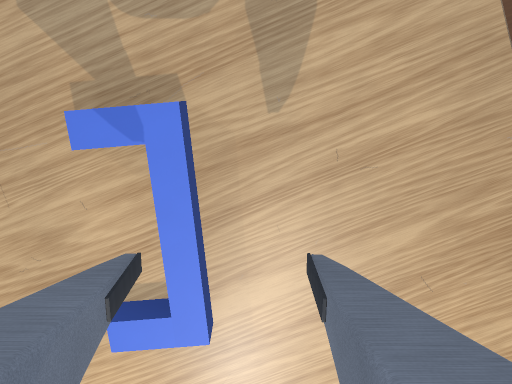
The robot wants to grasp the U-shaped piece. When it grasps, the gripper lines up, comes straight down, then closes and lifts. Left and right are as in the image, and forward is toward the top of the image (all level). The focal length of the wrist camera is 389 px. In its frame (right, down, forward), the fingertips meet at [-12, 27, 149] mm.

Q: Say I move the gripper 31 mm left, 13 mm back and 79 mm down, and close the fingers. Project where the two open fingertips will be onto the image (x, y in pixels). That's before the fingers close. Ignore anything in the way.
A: [127, 227] and [235, 228]

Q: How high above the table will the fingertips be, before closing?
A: 12 mm

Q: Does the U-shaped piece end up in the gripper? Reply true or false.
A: true

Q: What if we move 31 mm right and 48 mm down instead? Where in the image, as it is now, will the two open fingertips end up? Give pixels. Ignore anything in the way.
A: [229, 221] and [354, 222]

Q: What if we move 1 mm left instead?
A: [138, 261] and [303, 262]
